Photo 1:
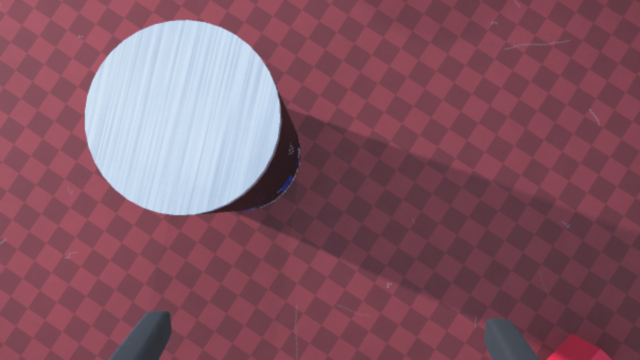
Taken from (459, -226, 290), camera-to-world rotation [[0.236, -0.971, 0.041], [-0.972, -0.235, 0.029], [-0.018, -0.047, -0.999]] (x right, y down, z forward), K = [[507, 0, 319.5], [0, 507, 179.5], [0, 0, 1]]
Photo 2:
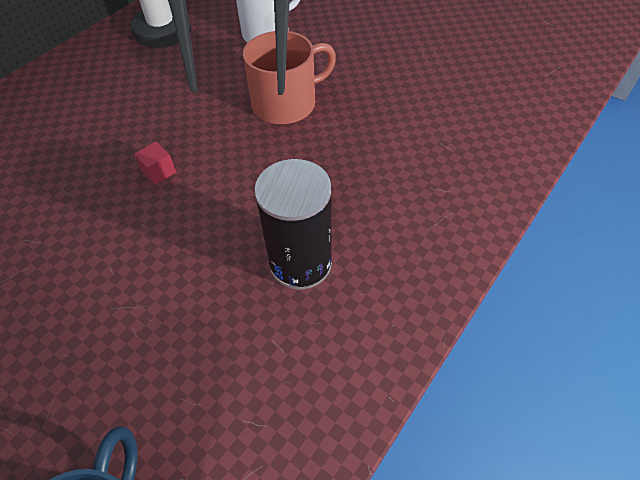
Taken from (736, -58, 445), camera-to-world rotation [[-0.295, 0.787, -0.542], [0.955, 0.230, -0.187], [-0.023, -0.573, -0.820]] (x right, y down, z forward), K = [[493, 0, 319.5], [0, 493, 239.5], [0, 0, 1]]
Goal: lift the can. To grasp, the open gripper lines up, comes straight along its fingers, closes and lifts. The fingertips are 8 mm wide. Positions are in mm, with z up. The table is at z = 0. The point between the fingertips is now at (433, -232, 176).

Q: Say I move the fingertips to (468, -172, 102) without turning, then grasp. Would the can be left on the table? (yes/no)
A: no

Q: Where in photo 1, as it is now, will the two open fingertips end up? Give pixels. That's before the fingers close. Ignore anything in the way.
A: (101, 146) and (288, 149)

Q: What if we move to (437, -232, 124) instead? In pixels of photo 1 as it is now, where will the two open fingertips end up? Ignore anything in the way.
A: (224, 272) and (438, 277)

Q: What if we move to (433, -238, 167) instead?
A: (207, 321) and (501, 328)

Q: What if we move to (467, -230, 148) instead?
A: (224, 179) and (474, 184)

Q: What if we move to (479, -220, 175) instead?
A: (173, 112) and (479, 117)

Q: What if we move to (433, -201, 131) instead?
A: (120, 265) and (343, 270)
